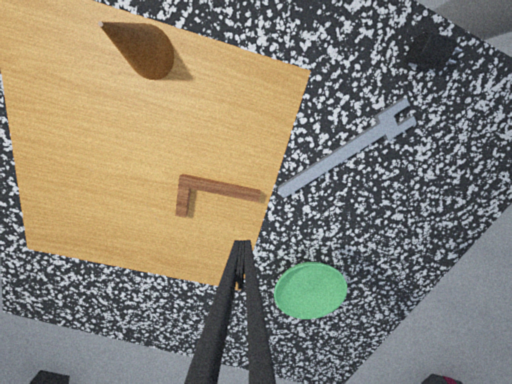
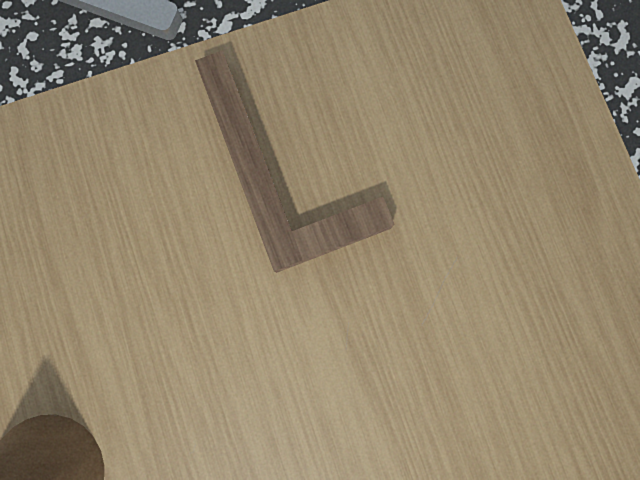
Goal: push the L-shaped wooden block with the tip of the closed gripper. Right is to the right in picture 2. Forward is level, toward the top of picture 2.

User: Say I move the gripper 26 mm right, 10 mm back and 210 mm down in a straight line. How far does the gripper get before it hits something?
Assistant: About 170 mm
